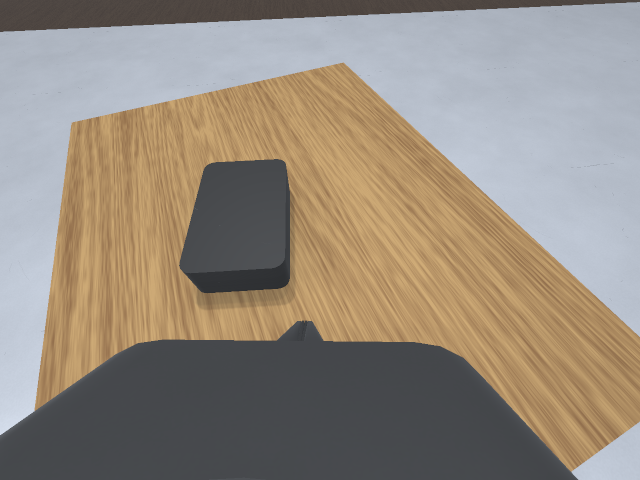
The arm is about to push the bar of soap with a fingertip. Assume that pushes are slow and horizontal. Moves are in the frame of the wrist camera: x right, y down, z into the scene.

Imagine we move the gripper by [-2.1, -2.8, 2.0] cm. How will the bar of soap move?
It slides along with almost no turn.

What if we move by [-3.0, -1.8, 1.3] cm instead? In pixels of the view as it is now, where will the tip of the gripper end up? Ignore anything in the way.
[251, 285]
